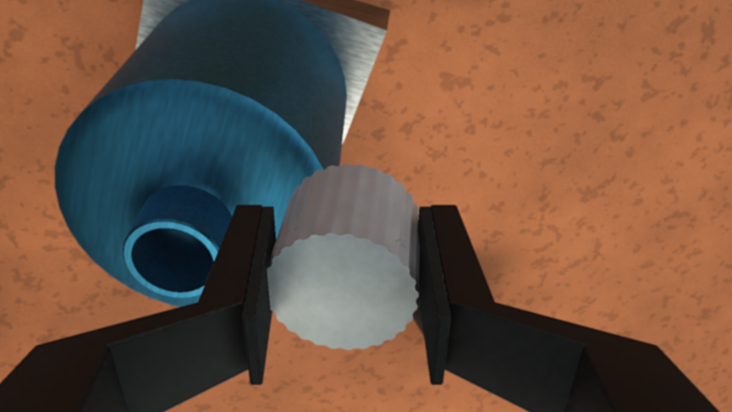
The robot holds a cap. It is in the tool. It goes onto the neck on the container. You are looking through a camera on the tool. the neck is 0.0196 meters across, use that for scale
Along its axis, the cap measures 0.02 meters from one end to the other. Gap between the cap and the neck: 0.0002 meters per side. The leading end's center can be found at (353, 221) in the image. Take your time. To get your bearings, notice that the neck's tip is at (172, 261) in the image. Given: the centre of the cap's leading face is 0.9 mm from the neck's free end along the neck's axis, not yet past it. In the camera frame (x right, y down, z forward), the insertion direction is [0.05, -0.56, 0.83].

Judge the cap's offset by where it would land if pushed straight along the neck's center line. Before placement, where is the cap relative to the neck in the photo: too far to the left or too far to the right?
It's too far to the right.
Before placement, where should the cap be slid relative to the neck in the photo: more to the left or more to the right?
It should be slid more to the left.
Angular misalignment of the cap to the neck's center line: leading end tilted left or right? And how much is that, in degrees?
right, 3 degrees
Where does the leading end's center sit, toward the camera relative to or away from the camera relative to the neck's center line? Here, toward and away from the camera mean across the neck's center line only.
toward
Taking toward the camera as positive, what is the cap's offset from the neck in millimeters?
20 mm
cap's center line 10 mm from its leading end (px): (347, 256)
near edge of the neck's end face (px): (179, 222)
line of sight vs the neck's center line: 43 degrees
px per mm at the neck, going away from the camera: 3.9
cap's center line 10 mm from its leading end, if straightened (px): (350, 256)
